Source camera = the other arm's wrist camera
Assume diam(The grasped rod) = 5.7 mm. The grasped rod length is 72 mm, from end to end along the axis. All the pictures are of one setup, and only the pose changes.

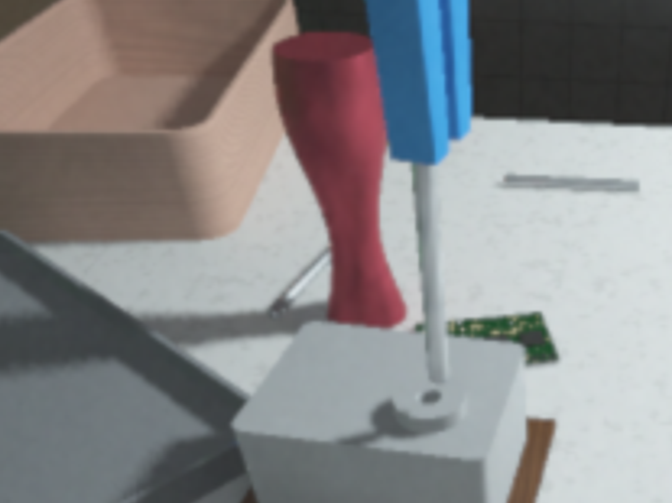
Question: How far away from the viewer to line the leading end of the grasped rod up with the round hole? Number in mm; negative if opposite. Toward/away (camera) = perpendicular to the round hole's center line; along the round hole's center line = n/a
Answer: 4.3
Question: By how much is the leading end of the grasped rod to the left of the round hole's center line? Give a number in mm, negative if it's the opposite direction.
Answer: -3.1
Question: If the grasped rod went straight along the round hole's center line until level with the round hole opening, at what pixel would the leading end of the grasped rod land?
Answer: [441, 404]

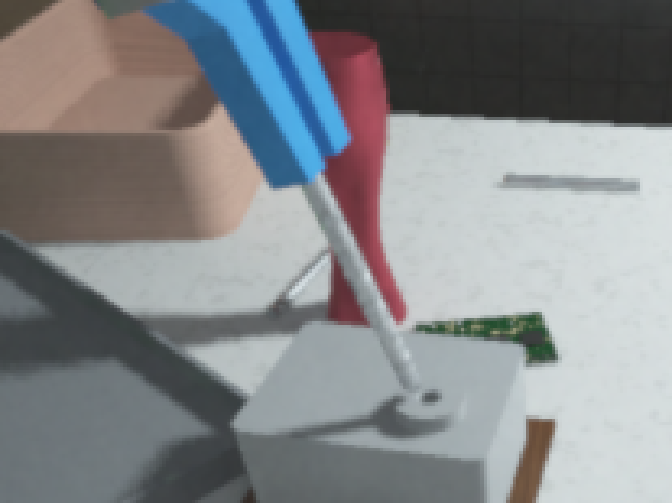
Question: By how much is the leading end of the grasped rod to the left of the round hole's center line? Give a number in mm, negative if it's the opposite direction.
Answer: 3.6
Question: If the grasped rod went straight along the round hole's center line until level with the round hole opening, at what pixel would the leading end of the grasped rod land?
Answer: [415, 396]

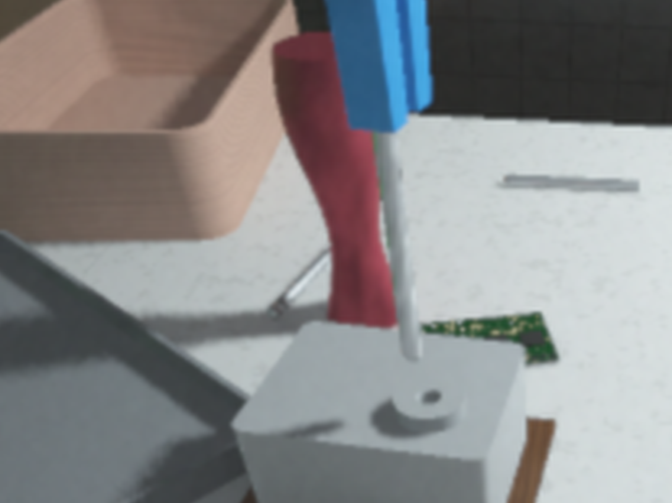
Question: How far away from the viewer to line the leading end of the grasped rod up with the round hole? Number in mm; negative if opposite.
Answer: -2.8
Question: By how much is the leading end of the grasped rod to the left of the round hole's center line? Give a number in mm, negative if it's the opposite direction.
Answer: 3.2
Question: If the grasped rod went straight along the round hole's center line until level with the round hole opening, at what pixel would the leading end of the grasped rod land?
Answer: [417, 391]

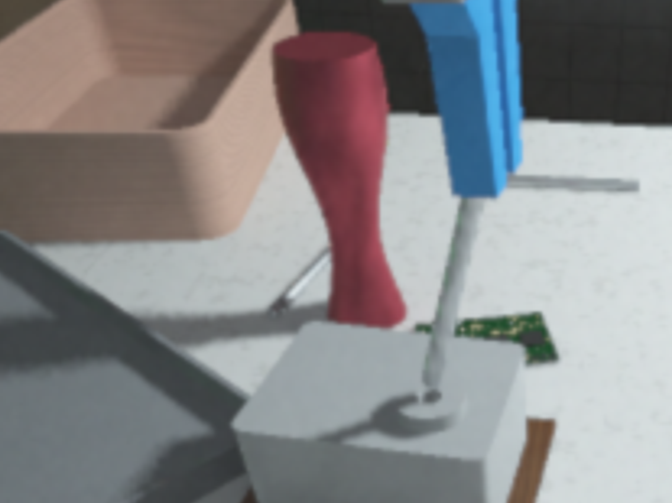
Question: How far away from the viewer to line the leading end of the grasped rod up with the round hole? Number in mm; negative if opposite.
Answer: -1.3
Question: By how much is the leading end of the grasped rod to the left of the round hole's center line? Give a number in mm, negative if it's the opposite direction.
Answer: -0.6
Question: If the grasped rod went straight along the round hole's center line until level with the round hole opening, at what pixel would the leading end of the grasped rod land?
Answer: [430, 393]

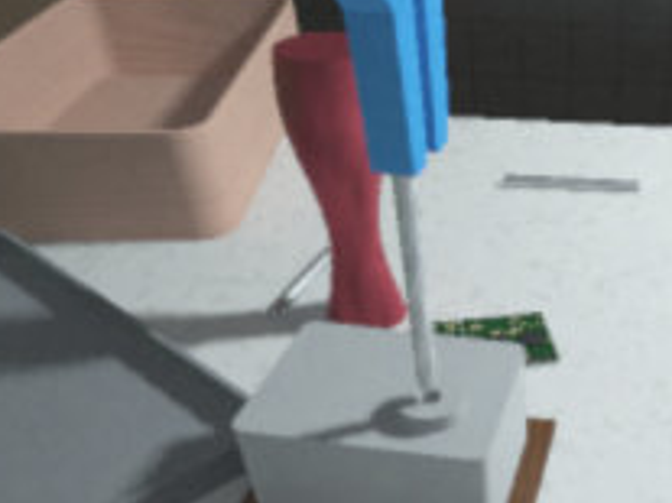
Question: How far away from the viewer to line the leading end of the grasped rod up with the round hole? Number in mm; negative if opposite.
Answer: 0.0
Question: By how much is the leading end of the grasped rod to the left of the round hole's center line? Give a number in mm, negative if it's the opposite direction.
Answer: 0.0
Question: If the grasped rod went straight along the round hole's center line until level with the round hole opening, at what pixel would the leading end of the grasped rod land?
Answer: [429, 396]

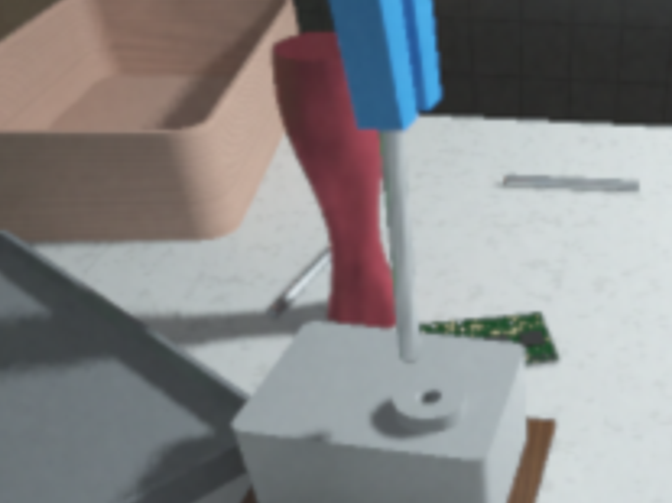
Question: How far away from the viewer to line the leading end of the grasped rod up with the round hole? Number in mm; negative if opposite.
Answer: 1.2
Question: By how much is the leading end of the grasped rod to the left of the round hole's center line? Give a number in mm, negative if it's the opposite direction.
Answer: 3.9
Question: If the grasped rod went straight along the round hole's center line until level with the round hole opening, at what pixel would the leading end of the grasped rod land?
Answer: [415, 400]
